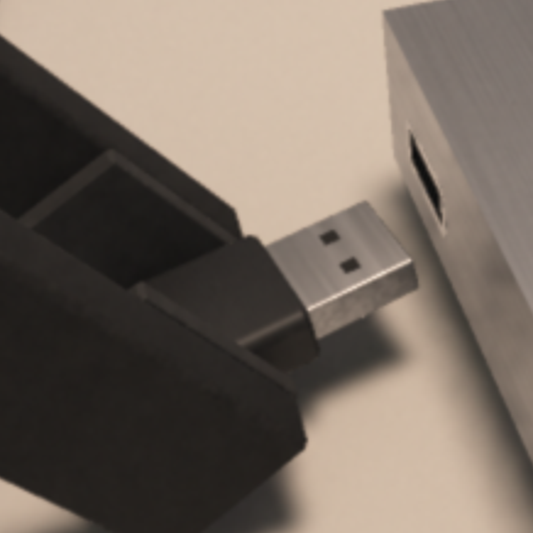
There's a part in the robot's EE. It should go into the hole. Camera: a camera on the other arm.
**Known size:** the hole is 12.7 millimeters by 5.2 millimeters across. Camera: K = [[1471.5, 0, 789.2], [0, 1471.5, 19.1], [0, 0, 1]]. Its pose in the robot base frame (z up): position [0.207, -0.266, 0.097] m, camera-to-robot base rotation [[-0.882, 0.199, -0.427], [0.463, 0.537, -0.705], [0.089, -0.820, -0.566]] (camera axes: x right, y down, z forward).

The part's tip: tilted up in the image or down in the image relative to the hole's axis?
up

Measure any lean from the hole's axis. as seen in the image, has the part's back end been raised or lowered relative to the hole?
it's been lowered.

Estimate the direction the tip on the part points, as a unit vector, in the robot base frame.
[-0.98, -0.17, 0.09]

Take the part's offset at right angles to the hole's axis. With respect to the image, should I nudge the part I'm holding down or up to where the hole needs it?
up

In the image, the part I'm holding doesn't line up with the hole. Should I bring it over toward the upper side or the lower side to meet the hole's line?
upper

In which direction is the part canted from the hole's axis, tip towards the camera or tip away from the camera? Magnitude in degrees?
away, 4°

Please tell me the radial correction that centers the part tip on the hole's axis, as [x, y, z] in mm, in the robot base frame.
[0.0, -7.2, 1.9]

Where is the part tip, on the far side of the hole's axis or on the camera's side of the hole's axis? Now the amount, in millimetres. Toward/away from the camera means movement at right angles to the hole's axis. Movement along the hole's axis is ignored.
camera's side, 4.0 mm

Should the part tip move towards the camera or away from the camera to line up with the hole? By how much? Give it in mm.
away, 4.0 mm

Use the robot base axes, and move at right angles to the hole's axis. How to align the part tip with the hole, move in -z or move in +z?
+z

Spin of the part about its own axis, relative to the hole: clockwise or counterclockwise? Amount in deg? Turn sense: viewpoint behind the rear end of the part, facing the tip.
counterclockwise, 2°

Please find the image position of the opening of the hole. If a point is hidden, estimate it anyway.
[425, 176]

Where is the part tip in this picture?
[392, 243]

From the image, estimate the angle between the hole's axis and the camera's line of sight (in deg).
80°

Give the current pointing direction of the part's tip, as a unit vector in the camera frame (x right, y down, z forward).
[0.79, -0.37, 0.49]

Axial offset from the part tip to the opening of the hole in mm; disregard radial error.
5.9 mm

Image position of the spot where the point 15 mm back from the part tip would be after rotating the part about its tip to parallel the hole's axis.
[250, 280]

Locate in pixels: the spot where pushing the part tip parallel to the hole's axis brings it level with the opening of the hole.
[445, 229]
